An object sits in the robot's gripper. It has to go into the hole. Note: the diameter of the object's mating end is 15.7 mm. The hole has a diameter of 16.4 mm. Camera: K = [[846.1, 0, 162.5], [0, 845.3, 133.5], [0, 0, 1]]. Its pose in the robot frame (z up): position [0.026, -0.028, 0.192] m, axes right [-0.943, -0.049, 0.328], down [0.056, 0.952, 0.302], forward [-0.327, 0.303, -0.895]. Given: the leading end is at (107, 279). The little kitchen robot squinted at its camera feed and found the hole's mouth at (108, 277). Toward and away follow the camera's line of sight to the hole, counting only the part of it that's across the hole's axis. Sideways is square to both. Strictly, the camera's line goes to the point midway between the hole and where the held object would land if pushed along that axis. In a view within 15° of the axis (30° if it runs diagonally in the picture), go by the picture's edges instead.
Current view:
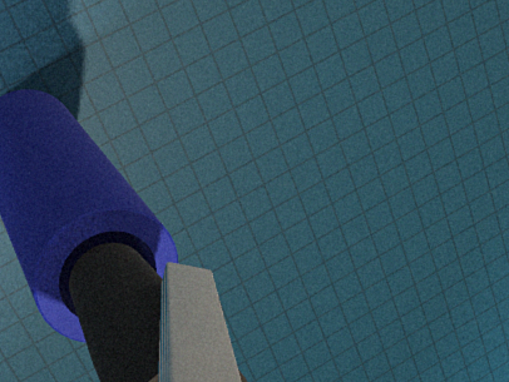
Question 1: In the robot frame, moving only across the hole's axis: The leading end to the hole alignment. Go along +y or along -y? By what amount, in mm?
0.2 mm -y
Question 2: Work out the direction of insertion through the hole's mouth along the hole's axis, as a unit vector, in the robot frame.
[0.00, 0.00, -1.00]
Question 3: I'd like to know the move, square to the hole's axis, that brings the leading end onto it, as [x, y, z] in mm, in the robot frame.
[-0.2, -0.2, 0.0]
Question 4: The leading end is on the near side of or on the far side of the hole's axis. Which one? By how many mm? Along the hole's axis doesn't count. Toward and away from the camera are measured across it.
0.1 mm to the far side
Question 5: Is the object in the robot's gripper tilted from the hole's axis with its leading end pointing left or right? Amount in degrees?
0°
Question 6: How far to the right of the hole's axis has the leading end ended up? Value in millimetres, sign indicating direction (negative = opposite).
-0.2
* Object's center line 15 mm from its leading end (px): (135, 326)
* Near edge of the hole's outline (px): (85, 239)
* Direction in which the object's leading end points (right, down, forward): [-0.33, -0.30, 0.89]
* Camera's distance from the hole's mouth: 13.9 cm
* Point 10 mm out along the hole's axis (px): (126, 307)
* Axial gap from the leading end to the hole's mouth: 0.1 mm
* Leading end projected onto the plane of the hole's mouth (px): (107, 278)
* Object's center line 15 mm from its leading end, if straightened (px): (135, 326)
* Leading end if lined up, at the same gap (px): (108, 278)
